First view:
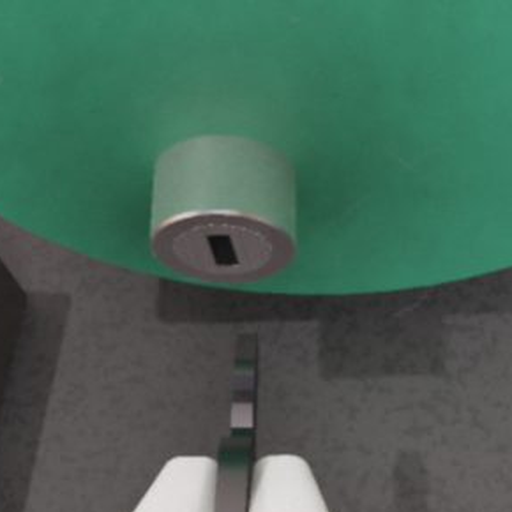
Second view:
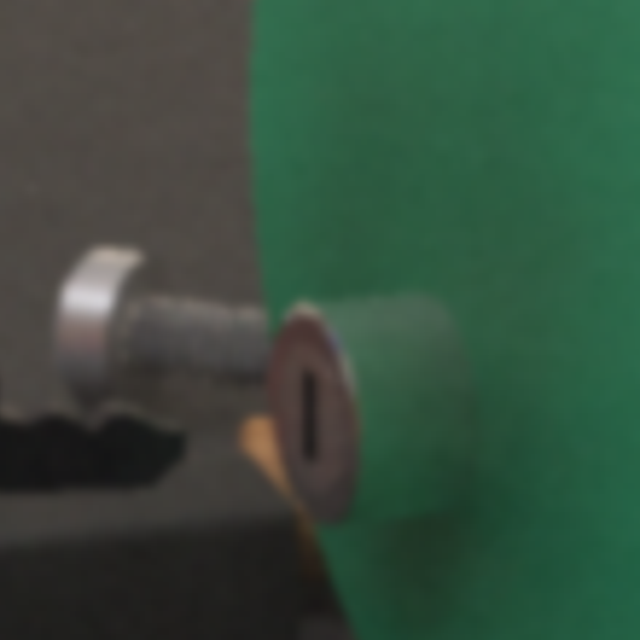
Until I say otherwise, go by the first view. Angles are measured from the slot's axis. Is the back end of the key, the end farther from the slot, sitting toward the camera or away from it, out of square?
Toward the camera
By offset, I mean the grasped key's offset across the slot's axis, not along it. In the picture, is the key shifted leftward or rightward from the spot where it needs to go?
It's shifted rightward.
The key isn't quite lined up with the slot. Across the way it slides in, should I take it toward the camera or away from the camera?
away
